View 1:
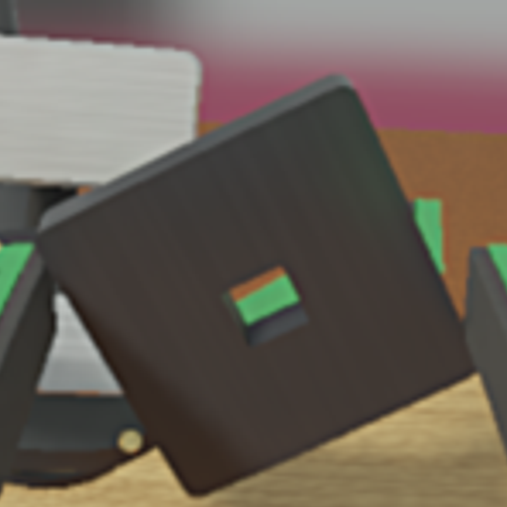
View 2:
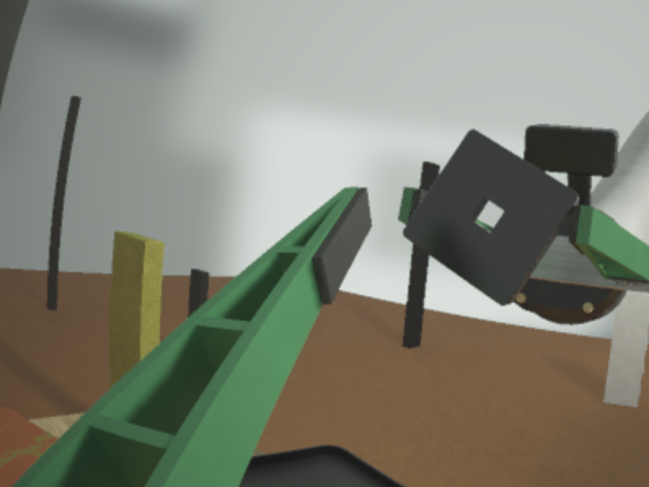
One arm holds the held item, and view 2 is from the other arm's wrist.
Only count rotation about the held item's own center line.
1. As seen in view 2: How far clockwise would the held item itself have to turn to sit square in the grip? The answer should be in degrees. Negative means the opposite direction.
-25.7
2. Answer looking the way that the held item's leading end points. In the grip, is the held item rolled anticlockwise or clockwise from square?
Anticlockwise
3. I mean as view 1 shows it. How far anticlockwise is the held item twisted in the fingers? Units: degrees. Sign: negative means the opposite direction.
25.7
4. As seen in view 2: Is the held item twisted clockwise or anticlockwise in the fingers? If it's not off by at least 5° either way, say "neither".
Clockwise
